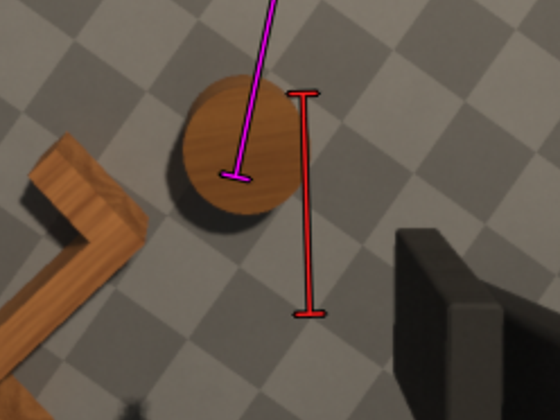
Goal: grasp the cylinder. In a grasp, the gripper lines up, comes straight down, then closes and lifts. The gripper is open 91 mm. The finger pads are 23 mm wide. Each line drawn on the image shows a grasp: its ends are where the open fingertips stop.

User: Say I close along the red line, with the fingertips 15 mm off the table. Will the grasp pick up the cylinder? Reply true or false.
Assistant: false
